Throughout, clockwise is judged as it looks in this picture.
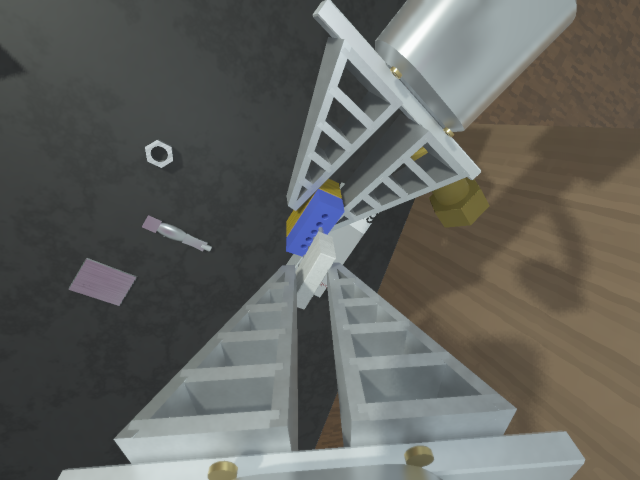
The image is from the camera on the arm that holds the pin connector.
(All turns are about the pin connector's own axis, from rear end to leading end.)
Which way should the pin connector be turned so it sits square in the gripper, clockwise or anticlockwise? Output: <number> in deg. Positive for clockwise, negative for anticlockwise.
-28
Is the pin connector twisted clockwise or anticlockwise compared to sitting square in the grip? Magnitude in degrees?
28 degrees clockwise
